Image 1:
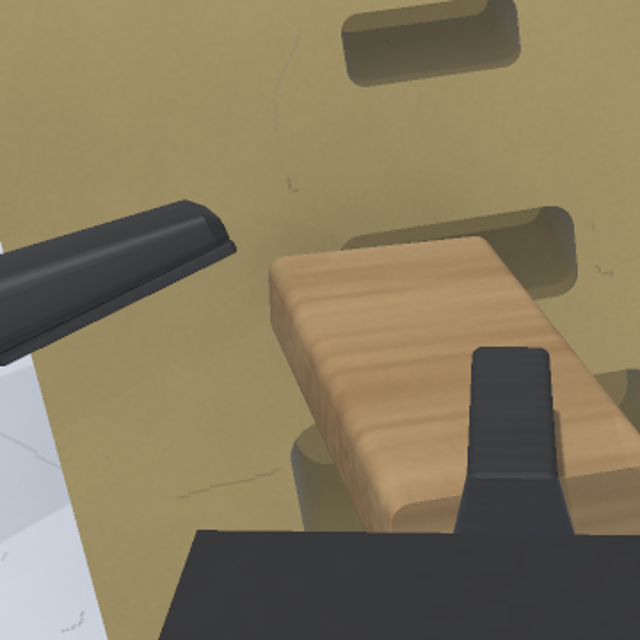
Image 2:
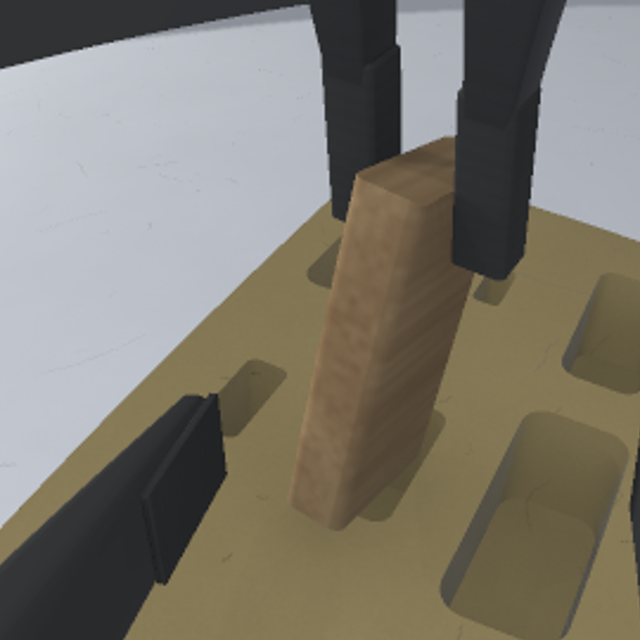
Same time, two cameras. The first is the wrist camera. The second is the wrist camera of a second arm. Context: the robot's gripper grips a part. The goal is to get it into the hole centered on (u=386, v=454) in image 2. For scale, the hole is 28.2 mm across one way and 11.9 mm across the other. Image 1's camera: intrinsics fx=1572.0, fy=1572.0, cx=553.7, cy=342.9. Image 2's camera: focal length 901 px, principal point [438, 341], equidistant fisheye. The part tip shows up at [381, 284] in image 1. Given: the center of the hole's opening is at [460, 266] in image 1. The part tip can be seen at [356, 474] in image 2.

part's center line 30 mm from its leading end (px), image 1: [458, 409]
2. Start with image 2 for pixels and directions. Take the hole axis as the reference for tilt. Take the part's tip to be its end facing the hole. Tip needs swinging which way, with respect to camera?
Away from the camera.
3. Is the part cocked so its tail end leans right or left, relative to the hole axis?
right
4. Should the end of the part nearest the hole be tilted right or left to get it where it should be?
right
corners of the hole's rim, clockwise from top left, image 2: [389, 391], [450, 415], [384, 527], [315, 498]
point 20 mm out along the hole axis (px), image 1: [486, 337]
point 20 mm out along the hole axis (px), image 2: [399, 364]
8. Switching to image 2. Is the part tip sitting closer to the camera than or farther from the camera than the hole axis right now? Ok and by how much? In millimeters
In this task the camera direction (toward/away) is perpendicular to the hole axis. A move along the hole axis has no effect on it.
closer, 9 mm
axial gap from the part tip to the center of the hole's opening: 4 mm
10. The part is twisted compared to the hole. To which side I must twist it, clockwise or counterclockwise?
Counterclockwise
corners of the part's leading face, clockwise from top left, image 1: [267, 257], [489, 234], [487, 309], [270, 336]
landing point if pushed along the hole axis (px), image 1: [378, 271]
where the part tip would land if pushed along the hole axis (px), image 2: [355, 491]
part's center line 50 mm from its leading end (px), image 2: [434, 180]
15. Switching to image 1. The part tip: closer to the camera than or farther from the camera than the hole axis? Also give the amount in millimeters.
closer, 2 mm
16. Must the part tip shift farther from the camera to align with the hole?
yes
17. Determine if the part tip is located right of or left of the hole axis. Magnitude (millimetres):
left, 10 mm
